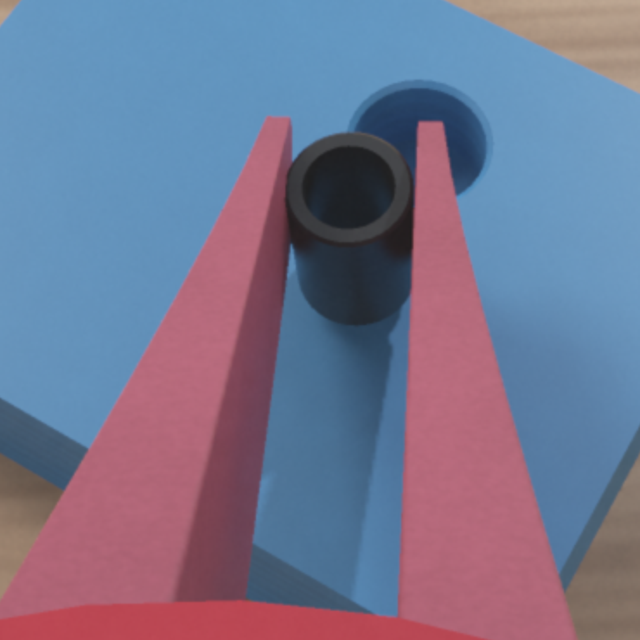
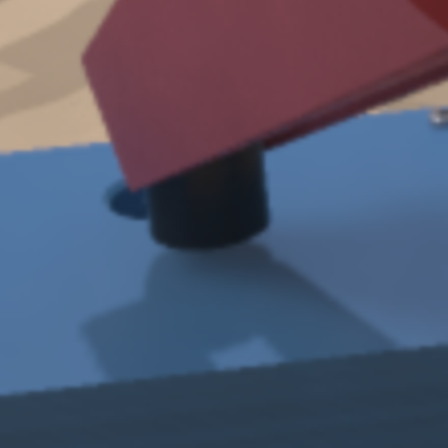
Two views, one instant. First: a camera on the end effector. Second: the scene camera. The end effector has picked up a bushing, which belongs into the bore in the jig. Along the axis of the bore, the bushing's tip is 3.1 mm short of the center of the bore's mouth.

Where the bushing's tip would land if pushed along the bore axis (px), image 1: (357, 282)
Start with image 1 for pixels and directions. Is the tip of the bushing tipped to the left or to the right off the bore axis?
Right
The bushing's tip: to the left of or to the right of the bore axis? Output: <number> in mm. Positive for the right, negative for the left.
-7.0
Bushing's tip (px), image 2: (210, 225)
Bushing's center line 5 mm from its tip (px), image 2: (205, 182)
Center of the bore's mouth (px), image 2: (178, 192)
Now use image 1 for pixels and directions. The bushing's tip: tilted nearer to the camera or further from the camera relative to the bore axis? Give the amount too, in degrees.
1° further
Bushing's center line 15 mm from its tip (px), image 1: (350, 209)
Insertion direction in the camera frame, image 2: [0.05, 0.95, 0.29]
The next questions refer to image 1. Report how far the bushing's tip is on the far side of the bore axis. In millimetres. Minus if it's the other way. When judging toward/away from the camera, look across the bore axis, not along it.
-18.0
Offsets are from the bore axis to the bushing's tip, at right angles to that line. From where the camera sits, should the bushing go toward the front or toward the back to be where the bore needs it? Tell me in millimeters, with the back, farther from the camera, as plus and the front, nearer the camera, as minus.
+18.0 mm
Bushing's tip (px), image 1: (356, 270)
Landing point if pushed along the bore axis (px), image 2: (212, 252)
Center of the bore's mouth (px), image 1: (419, 142)
